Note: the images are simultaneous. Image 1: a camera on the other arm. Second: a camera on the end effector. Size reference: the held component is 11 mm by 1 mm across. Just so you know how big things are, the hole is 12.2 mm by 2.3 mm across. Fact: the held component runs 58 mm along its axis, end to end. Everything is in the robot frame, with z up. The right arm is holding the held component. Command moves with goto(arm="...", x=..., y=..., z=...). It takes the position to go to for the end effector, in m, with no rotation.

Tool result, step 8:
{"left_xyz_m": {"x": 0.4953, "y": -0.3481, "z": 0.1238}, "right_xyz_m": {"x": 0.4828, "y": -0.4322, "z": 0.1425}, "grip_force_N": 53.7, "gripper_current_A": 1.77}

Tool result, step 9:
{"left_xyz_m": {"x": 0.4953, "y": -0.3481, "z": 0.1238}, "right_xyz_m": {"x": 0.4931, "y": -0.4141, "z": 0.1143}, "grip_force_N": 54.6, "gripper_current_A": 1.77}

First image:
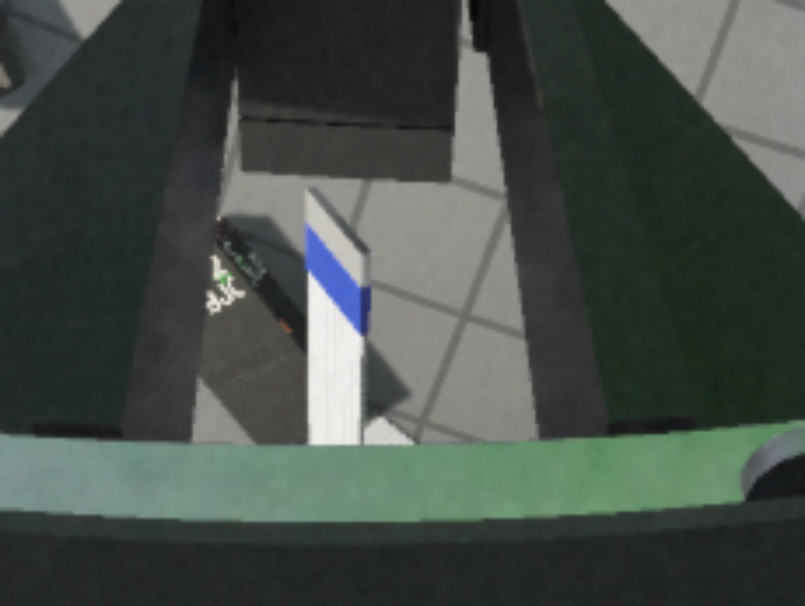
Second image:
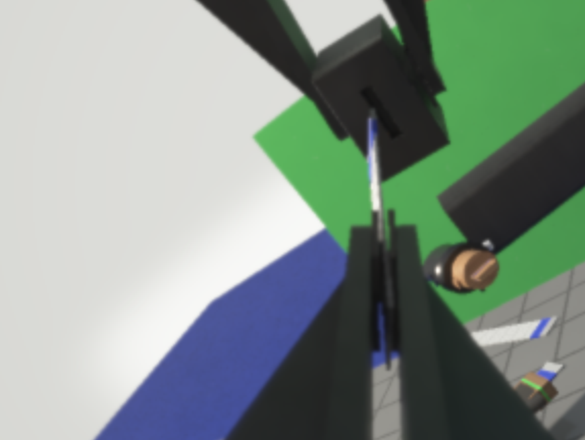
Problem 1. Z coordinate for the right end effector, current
0.1143
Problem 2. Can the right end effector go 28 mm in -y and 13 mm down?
goto(arm="right", x=0.4931, y=-0.4421, z=0.1013)
